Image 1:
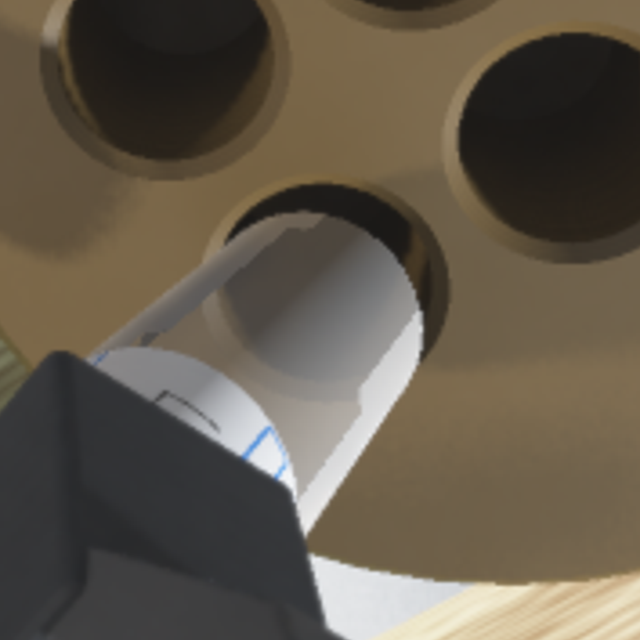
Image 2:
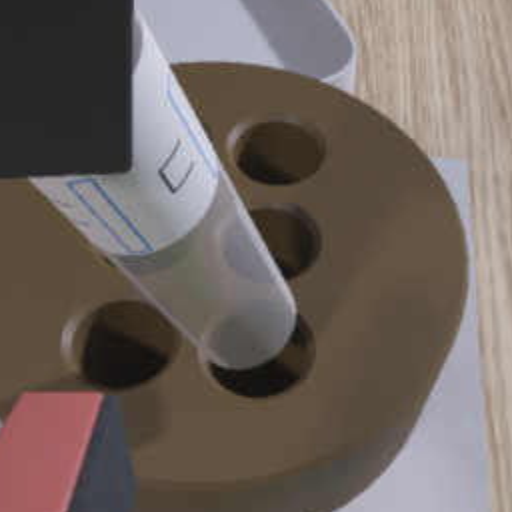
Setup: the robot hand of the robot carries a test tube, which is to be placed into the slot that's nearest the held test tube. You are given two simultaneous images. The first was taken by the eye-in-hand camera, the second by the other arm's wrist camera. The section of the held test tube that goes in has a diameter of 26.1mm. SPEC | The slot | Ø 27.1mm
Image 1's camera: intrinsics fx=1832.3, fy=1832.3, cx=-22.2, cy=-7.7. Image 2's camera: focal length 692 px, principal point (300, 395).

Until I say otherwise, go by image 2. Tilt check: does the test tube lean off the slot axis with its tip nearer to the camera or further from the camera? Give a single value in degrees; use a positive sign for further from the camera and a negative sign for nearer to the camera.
7
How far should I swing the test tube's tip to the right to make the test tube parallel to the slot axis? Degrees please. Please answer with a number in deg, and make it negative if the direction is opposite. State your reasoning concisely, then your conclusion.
Tip at (244, 320)
50 mm back along its center line: (161, 208)
If it were straight, that would be at (235, 171)
The difference has a component of 75.8 px to the left
At about 5.6 px/mm, that's 75.8 / 5.6 = 13.5 mm
Its rear end leans asin(13.5 / 50) = 16° that way, so its tip points to the right
=> -16
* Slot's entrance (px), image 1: (323, 289)
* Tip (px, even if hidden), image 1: (313, 317)
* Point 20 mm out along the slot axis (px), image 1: (328, 358)
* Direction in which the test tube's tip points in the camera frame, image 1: [0.42, -0.11, 0.90]
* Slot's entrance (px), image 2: (256, 348)
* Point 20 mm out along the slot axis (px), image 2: (255, 306)
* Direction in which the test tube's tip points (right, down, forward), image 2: [0.22, 0.30, 0.93]
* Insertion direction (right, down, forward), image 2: [-0.04, 0.44, 0.90]
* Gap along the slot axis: 13.7 mm
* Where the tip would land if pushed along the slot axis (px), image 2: (246, 348)
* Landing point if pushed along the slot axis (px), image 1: (310, 273)
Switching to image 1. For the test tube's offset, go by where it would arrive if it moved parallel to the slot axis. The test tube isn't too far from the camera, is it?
No, it isn't.
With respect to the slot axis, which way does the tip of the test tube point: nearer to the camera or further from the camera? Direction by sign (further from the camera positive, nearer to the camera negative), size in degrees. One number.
8
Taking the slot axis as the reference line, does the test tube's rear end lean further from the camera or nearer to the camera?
Nearer
